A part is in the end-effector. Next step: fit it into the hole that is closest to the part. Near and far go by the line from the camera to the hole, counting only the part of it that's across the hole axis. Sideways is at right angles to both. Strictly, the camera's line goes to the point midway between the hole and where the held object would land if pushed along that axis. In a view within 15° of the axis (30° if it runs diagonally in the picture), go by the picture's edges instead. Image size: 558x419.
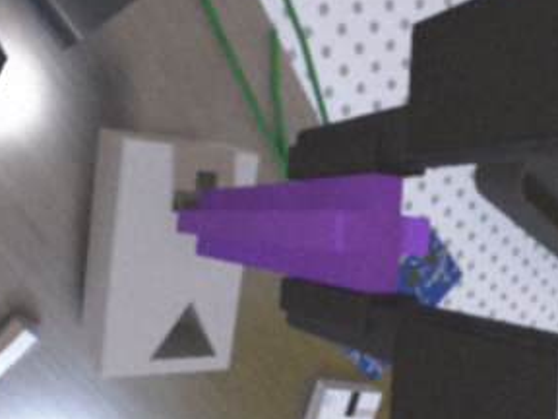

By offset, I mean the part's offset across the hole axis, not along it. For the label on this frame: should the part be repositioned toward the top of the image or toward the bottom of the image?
Top
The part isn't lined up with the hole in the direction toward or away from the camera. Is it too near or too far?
Too far
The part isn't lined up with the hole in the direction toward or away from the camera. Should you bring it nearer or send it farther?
Nearer
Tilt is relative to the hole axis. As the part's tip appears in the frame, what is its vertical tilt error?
Tip tilted down
